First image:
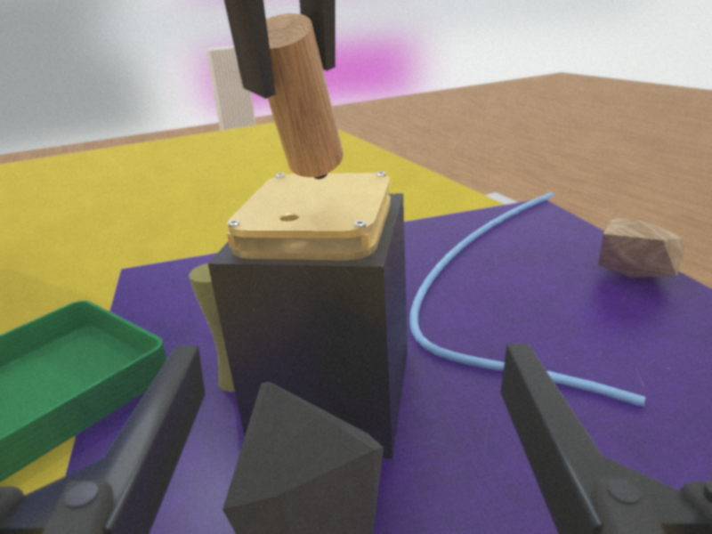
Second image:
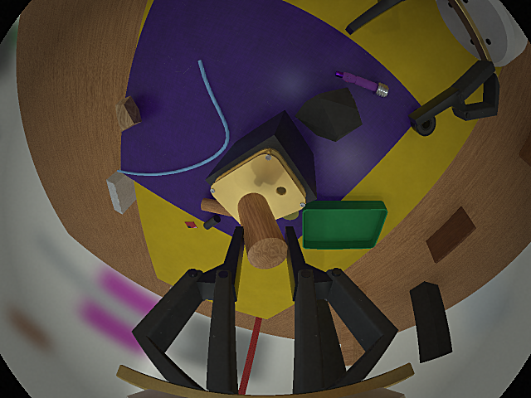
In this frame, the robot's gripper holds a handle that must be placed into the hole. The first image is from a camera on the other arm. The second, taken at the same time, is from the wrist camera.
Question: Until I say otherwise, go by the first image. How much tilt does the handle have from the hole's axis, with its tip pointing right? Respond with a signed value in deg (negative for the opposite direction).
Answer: 9

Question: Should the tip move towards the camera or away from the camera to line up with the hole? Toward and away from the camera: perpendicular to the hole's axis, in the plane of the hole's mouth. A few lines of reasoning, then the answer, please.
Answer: The first image: tip at (320, 174), hole at (289, 217)
The second image: tip at (251, 201), hole at (281, 191)
Let g be the gap along the axis, d the offset away from the first image's camera, and s the offset to the right in the first image
s ≈ 16.7 mm
In the first image it looks 18.8 mm out along the axis: 0.93 g + 0.35 d - 0.01 s = 18.8
In the second image it looks -25.2 mm across the axis (right is positive): -0.53 d - 0.85 s = -25.2
Solving: g = 12.6 mm, d = 20.8 mm
Answer: towards

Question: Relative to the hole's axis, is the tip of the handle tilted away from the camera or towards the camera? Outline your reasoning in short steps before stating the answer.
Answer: If it were straight, the handle would be seen about 73° from end-on
It's seen about 49° from end-on
Its back end leans 73 - 49 = 24° towards the camera, so its tip points away from the camera
Answer: away

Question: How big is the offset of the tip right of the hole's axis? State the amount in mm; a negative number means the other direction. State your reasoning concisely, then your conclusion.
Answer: Tip at (320, 174), hole at (289, 217)
Gap along the axis ≈ 12.4 mm
Pushed straight in, it lands at (322, 198)
Its miss has a component of 35.1 px right
Scale that way ≈ 2.1 px/mm
Offset = 35.1 / 2.1 = 16.7 mm
Answer: 16.7
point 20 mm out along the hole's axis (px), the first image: (283, 175)
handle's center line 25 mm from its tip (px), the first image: (308, 133)
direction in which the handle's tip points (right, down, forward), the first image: [0.16, 0.61, 0.78]
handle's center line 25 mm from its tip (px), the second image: (255, 214)
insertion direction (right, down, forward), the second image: [0.18, -0.61, 0.77]
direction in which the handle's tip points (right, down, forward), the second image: [-0.20, -0.41, 0.89]
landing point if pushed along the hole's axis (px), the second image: (254, 193)
